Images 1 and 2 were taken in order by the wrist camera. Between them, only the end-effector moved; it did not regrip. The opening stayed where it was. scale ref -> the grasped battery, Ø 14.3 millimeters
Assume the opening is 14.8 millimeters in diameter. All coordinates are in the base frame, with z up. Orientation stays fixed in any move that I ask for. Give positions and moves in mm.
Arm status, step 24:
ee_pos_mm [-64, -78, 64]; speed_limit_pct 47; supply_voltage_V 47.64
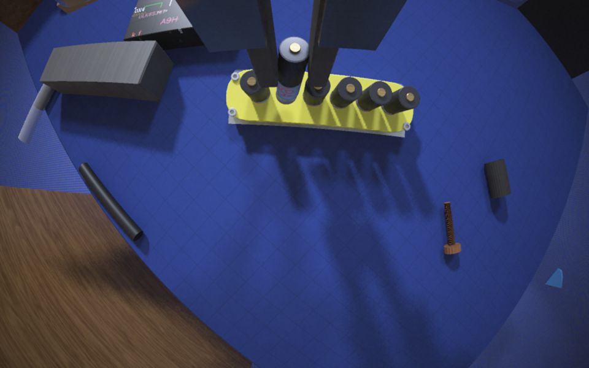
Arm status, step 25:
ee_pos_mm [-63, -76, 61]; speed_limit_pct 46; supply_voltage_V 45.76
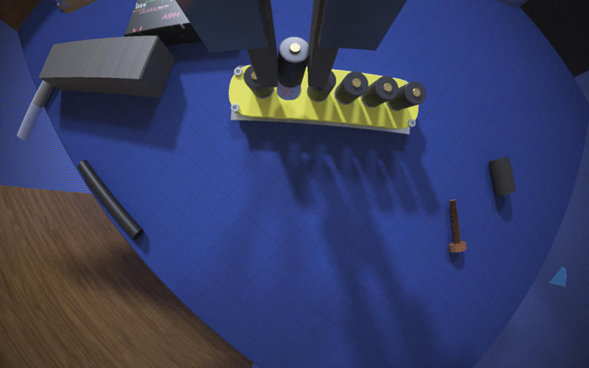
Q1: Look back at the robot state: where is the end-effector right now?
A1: [-63, -76, 61]
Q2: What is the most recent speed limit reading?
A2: 46%
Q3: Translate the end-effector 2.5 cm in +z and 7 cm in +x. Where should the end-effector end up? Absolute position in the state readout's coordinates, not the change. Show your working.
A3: Now at [-63, -76, 61]
Move by [70, 0, 25]
x: -63 + 70 = 7
y: -76 + 0 = -76
z: 61 + 25 = 86
Answer: [7, -76, 86]
